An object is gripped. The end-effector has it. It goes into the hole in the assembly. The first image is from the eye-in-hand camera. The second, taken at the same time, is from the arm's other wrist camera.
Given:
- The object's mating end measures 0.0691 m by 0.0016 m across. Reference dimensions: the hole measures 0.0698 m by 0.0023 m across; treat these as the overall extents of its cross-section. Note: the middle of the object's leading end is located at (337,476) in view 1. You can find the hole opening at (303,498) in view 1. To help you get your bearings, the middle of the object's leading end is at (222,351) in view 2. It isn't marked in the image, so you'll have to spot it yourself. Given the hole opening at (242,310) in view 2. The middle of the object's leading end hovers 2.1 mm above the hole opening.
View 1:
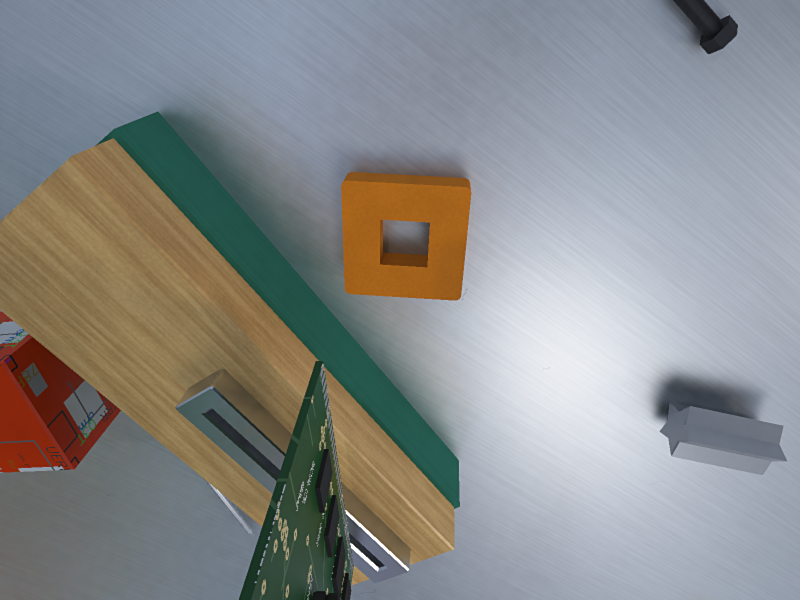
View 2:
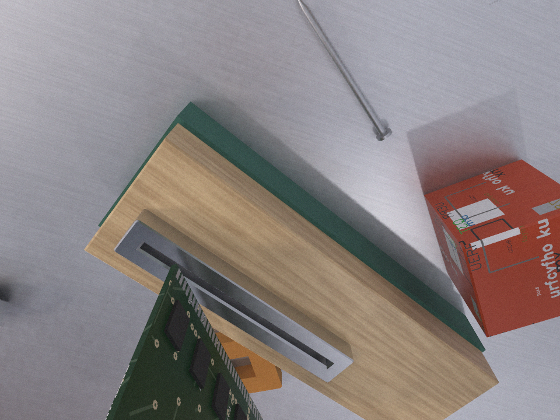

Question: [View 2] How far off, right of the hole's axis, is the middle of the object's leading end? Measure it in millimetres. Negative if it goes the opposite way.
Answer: -4.1

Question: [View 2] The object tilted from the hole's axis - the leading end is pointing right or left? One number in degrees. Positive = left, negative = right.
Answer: -1.0

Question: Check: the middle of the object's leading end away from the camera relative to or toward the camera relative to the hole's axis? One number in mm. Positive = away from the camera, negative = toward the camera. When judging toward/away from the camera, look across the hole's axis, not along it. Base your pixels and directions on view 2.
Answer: +14.9

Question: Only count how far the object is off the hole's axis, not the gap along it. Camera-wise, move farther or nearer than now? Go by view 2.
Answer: Nearer

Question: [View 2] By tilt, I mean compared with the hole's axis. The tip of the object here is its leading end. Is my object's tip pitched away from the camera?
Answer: No.

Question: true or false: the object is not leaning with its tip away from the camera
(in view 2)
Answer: true

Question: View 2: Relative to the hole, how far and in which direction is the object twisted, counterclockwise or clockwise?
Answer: It's twisted 31.8° clockwise.

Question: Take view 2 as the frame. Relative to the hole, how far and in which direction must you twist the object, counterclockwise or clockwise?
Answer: Twist it 31.8° counterclockwise.
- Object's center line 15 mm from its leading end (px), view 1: (327,529)
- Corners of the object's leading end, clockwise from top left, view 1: (316,365), (324,365), (353,562), (347,562)
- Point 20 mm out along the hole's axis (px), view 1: (282,571)
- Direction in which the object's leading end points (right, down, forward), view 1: [0.03, -0.48, 0.88]
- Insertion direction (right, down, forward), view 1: [0.06, -0.51, 0.86]
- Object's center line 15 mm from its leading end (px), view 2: (214,393)
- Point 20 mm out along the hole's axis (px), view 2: (236,363)
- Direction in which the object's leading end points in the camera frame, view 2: [0.03, -0.48, 0.88]
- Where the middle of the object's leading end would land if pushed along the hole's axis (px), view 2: (223,346)
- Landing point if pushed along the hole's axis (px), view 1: (338,469)
